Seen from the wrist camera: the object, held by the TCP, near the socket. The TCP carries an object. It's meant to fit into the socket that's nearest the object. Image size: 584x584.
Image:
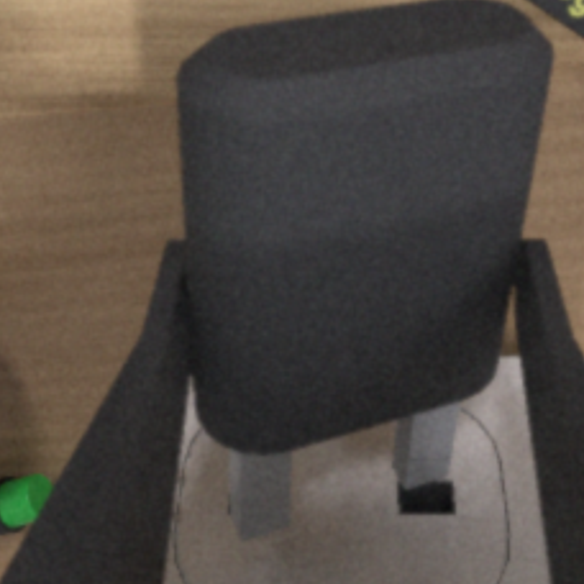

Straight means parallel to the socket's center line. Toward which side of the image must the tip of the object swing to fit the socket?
Right
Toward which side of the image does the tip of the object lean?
Left
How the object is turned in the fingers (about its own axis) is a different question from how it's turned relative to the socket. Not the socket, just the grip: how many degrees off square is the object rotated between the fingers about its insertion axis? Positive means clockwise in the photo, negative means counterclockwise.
-23°
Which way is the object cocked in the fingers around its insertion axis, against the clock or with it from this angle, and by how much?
Against the clock, 23°
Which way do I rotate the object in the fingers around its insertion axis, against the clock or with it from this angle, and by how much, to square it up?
With the clock, 23°
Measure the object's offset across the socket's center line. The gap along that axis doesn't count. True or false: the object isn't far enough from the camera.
True
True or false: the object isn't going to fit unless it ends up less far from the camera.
False
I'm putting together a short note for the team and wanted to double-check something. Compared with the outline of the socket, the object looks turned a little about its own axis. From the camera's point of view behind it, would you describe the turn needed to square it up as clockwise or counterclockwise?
Clockwise
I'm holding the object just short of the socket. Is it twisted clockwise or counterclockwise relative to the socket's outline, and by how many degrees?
Counterclockwise, 23 degrees.
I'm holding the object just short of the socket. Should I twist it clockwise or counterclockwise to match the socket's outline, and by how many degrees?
Clockwise, 23 degrees.
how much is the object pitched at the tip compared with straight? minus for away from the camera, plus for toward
+6°
